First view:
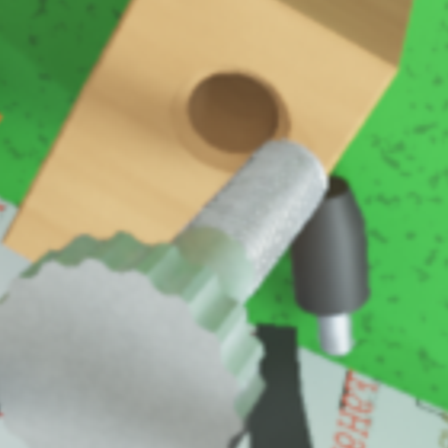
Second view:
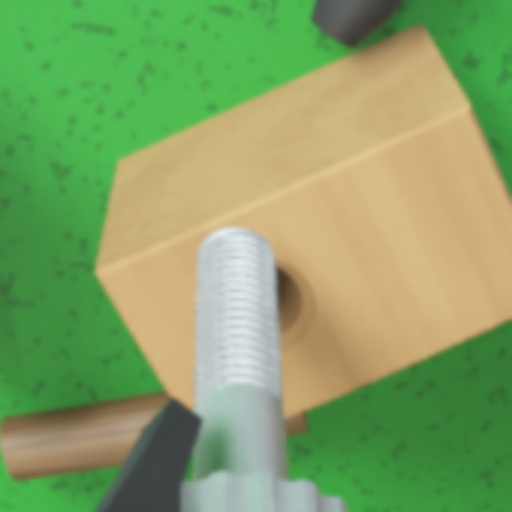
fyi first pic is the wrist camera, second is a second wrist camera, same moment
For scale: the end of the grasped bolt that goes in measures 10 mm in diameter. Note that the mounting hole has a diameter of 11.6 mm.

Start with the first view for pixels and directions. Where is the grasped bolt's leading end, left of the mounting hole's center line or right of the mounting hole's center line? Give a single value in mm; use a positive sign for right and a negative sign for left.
9
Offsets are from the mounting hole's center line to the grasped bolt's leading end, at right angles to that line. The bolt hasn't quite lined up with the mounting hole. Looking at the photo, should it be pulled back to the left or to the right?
It should be pulled back to the left.
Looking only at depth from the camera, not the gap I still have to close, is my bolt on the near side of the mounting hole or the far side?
It's on the far side.
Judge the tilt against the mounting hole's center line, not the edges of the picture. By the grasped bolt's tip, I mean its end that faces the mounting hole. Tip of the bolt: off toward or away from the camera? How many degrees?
Away, 7°
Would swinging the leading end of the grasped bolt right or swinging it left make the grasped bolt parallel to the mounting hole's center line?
left
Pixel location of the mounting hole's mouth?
[229, 120]
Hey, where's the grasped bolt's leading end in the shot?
[287, 177]
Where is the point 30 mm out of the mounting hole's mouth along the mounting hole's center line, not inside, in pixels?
[167, 255]
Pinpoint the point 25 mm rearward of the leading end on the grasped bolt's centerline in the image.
[219, 257]
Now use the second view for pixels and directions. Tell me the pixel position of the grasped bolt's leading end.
[236, 257]
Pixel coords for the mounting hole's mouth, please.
[259, 308]
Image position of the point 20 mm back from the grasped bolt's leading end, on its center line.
[238, 364]
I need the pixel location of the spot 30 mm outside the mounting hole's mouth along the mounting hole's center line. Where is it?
[269, 434]
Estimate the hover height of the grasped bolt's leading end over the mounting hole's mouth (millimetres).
3
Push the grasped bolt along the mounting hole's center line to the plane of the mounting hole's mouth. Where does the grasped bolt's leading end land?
[235, 247]
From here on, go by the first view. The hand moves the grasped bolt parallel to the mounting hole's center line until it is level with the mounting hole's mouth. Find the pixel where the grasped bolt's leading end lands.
[291, 164]
